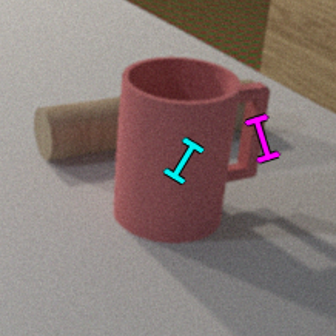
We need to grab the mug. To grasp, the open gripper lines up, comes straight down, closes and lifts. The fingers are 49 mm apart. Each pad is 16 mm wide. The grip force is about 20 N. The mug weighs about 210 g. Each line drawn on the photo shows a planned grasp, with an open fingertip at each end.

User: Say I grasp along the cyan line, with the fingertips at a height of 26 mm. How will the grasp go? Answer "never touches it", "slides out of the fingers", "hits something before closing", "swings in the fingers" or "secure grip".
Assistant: secure grip
